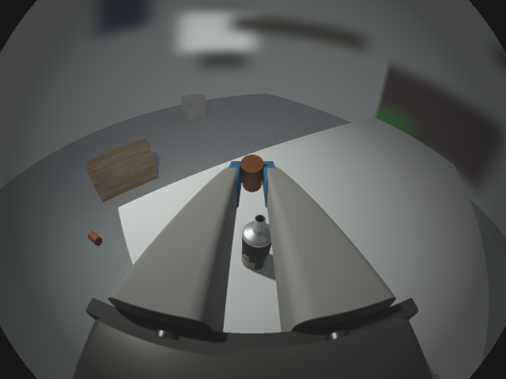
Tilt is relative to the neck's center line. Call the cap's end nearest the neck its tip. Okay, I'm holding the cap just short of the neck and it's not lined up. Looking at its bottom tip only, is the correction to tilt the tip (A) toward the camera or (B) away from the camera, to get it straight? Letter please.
A
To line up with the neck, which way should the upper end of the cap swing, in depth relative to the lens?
Away from the lens
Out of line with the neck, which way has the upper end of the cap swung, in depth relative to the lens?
Toward the lens
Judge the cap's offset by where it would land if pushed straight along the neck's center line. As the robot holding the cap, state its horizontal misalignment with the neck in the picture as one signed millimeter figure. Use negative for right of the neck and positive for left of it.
+10.9 mm
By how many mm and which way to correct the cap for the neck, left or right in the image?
10.9 mm right
